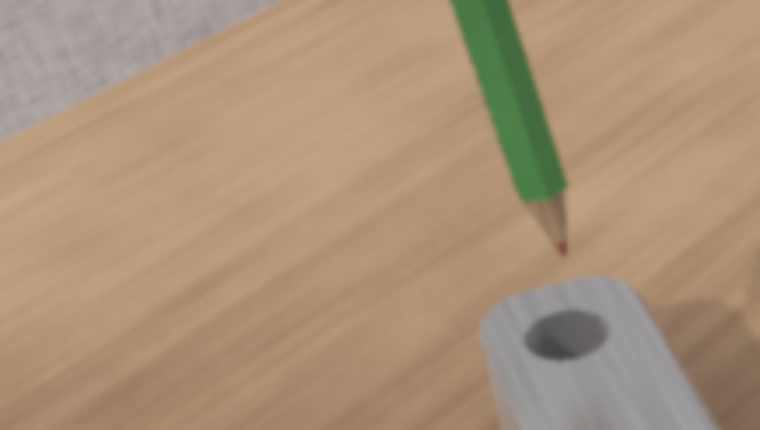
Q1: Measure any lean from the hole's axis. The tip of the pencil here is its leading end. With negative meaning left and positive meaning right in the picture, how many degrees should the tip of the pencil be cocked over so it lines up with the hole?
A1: -7°

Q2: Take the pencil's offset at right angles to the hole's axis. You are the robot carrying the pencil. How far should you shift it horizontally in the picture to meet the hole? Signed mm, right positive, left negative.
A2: -2.0 mm

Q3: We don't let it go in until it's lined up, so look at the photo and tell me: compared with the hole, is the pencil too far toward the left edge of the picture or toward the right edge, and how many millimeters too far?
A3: Toward the right edge, 2.0 mm

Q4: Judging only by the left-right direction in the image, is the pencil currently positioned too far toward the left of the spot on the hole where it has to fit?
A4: No

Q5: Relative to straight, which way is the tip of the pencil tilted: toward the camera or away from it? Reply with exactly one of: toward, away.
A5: toward
